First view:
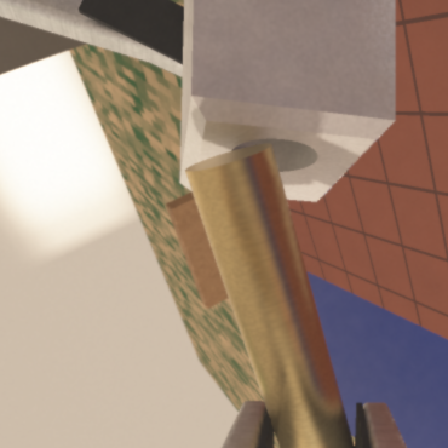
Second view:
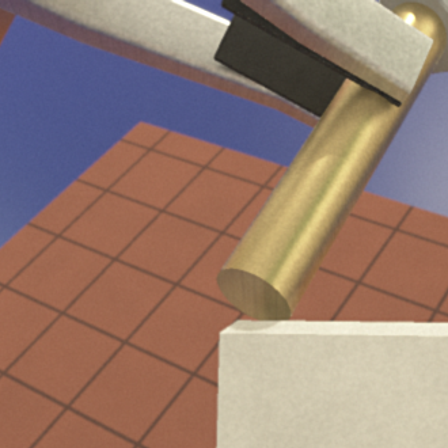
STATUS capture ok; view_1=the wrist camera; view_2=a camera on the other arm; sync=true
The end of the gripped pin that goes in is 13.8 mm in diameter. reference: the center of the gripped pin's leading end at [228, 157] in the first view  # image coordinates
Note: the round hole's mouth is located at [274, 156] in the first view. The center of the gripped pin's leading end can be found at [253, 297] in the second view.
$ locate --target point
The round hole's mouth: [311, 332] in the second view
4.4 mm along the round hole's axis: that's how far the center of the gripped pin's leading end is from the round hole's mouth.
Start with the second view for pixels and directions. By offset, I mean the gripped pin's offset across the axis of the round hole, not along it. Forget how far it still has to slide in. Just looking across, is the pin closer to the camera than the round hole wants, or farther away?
closer
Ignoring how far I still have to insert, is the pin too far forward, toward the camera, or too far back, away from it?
It's too far forward.
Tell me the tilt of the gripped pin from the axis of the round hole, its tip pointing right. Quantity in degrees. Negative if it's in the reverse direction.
-26
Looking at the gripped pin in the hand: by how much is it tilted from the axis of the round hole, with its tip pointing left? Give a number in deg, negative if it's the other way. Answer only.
26
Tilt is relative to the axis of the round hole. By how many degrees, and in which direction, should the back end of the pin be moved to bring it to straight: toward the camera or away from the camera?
22°, toward the camera
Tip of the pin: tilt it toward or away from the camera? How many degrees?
Away, 22°
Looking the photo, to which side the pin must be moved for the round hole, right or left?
Right
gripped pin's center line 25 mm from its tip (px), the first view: [273, 304]
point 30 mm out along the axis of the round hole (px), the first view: [272, 331]
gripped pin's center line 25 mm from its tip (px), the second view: [318, 192]
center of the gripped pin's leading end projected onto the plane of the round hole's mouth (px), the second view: [253, 324]
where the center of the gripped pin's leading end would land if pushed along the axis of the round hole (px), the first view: [228, 128]
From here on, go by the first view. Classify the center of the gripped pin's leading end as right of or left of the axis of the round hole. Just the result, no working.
left
